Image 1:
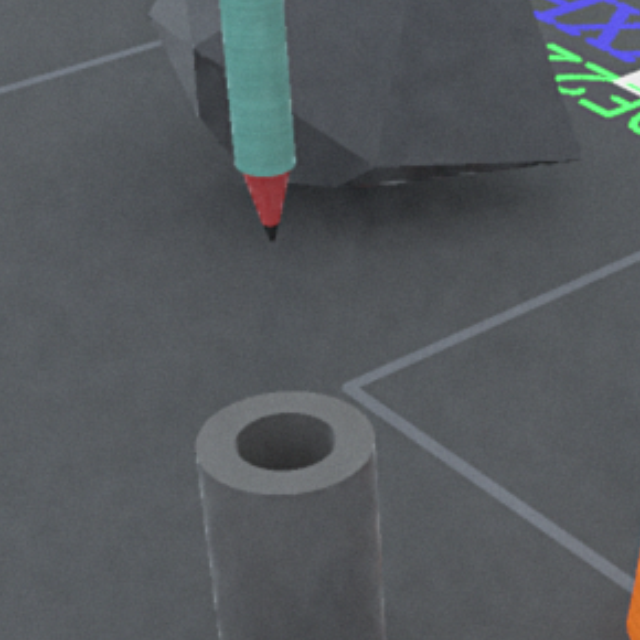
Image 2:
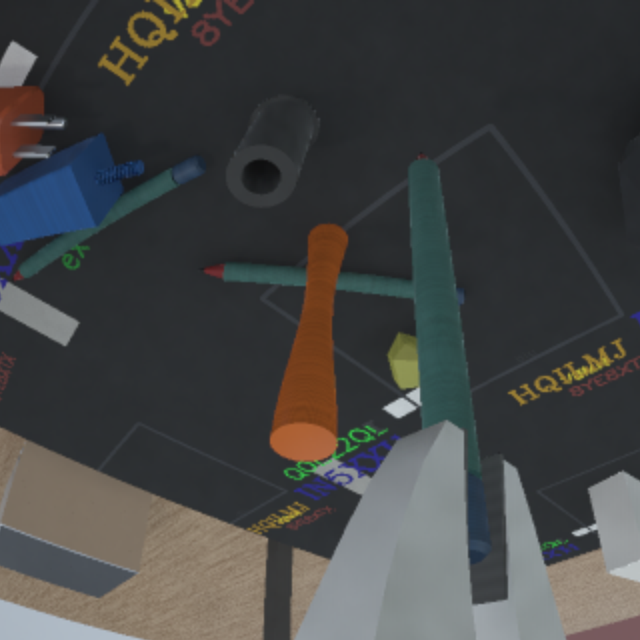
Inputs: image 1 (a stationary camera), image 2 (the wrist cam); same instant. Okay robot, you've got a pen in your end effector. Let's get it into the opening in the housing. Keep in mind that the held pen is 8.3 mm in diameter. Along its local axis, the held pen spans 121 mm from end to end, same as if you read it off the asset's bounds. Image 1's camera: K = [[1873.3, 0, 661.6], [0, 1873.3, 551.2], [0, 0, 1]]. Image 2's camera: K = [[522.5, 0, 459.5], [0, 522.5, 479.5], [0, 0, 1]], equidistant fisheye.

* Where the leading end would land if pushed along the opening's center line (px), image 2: [421, 152]
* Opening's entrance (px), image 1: [285, 441]
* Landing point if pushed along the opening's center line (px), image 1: [272, 247]
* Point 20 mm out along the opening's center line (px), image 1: [273, 304]
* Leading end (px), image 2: [421, 153]
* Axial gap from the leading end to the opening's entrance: 1.2 mm
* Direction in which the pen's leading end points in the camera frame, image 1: [-0.05, 0.78, 0.63]
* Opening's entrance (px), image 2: [260, 177]

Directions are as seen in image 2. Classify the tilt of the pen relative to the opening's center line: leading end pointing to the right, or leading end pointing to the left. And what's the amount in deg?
0°
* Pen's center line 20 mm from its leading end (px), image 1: [261, 113]

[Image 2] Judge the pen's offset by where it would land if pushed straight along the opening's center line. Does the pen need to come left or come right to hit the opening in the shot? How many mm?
Left, 45.7 mm

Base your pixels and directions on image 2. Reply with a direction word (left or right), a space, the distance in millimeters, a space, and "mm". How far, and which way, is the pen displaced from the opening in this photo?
right 45.7 mm
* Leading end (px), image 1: [272, 240]

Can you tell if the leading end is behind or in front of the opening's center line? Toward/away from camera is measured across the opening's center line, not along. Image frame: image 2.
In front

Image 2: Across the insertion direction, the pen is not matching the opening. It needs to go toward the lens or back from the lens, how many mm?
Back from the lens, 16.4 mm.

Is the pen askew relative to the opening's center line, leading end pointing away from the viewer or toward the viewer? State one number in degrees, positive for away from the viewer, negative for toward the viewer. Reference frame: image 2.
0

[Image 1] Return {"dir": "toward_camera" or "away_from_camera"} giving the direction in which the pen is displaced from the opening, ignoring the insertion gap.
{"dir": "away_from_camera"}

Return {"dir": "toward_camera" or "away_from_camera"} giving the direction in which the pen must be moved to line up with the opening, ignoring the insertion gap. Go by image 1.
{"dir": "toward_camera"}
